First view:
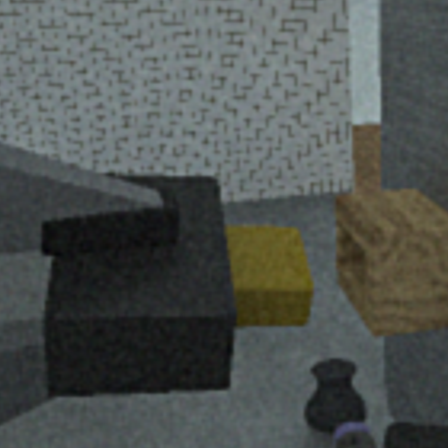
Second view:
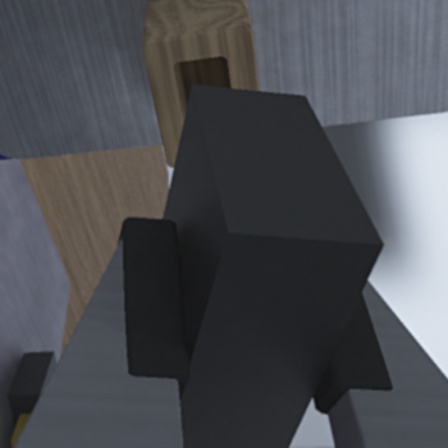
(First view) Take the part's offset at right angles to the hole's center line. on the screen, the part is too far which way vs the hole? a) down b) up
a
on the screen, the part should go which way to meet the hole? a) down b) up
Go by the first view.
b
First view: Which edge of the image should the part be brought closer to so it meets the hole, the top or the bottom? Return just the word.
top
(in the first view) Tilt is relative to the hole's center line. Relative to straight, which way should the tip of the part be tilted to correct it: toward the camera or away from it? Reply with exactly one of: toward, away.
toward
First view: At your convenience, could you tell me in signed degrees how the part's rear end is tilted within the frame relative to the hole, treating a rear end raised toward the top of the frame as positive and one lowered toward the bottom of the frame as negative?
+5.9°
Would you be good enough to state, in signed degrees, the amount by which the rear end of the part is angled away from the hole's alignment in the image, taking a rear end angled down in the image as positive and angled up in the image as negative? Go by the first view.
-5.9°
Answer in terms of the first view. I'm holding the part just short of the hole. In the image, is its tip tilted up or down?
Down
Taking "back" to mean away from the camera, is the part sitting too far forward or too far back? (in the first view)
too far forward
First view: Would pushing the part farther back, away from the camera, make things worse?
No
